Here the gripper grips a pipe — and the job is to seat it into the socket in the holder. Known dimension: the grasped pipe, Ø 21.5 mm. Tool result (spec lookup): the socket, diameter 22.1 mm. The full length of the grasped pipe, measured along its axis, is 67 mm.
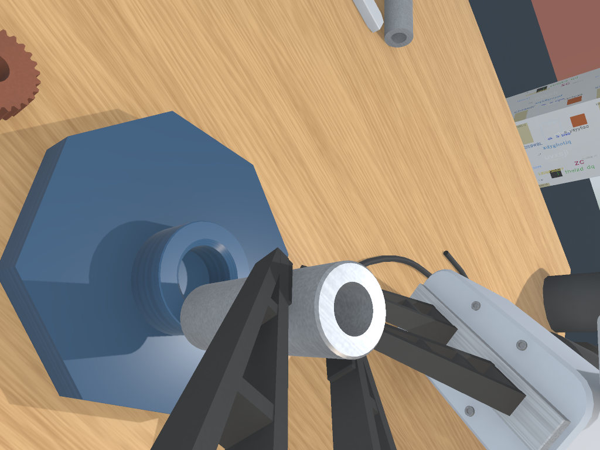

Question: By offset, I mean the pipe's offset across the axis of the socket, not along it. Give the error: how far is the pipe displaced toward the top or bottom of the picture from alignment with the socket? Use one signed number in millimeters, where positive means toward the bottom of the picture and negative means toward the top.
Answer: +13.5 mm
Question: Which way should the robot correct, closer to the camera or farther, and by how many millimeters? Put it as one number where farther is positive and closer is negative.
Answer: +3.9 mm
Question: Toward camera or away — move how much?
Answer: 3.9 mm away from the camera.
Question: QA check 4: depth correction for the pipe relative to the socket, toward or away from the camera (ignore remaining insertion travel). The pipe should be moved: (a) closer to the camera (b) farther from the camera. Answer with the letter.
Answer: b
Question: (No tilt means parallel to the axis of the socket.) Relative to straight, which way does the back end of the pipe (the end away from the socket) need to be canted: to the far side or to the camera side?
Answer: Far side
